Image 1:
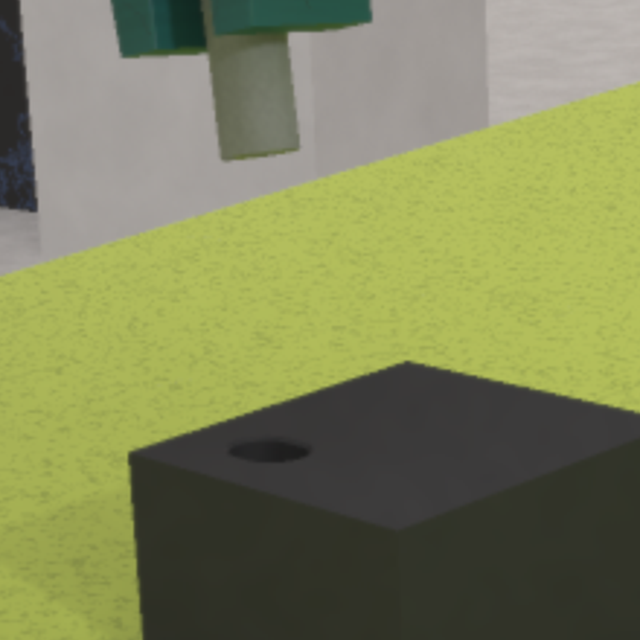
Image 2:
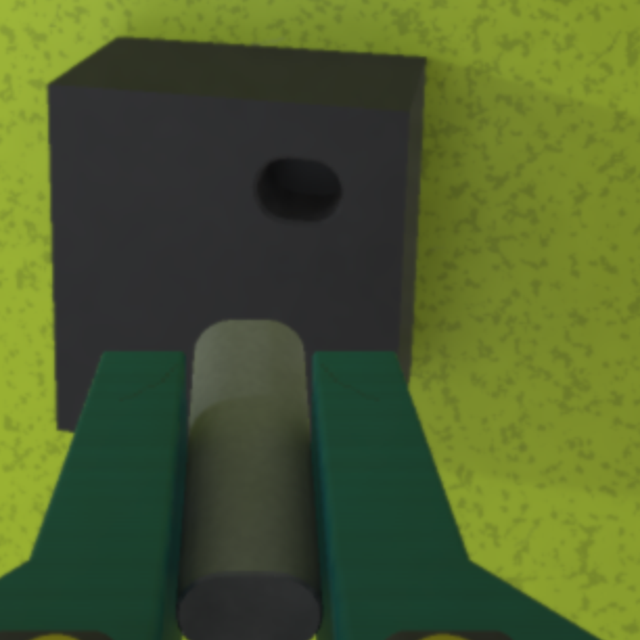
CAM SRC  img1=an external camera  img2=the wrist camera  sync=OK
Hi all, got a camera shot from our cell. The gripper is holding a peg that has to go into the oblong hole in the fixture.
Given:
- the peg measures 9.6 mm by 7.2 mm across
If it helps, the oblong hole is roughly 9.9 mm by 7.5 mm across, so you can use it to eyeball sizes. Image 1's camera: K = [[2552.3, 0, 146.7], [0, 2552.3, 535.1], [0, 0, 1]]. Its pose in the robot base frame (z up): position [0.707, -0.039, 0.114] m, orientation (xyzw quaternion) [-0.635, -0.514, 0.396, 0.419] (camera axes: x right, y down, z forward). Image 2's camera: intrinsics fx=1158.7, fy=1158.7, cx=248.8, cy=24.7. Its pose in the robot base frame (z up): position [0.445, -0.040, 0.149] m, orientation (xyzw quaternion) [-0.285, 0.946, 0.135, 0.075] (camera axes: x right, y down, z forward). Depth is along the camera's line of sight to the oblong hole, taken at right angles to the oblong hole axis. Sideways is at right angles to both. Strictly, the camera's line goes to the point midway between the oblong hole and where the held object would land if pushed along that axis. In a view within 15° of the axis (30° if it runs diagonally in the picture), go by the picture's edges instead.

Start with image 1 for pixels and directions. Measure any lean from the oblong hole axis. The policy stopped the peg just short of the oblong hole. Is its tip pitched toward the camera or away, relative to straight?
Its tip is pitched toward the camera.

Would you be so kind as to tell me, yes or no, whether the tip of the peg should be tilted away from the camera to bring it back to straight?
Yes

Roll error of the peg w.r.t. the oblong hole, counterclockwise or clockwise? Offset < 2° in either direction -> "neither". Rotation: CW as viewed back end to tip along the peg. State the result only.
neither

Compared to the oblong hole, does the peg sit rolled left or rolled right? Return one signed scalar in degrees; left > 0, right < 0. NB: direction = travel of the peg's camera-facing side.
0

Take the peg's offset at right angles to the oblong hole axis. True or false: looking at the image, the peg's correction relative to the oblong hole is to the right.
False

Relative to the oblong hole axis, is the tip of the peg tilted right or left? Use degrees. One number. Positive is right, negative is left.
3

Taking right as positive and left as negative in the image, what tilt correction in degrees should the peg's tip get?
-3°

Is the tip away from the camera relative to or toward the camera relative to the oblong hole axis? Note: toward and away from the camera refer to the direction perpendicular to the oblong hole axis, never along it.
Away
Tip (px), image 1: [260, 155]
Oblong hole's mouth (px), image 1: [268, 449]
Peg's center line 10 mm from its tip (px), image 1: [249, 63]
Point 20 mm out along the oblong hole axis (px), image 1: [258, 275]
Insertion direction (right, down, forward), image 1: [0.07, 0.94, 0.33]
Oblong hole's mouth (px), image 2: [298, 191]
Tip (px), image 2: [249, 353]
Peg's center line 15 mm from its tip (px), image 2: [249, 472]
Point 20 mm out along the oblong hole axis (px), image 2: [262, 262]
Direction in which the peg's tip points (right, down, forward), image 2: [0.00, -0.33, 0.94]
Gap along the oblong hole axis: 32.7 mm
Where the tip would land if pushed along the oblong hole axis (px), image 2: [311, 215]
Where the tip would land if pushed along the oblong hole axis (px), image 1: [276, 440]

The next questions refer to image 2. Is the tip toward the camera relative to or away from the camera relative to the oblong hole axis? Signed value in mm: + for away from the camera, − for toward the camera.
2.0

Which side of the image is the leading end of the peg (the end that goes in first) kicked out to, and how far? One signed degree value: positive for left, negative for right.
14°

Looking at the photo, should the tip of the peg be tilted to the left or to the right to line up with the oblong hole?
To the right.
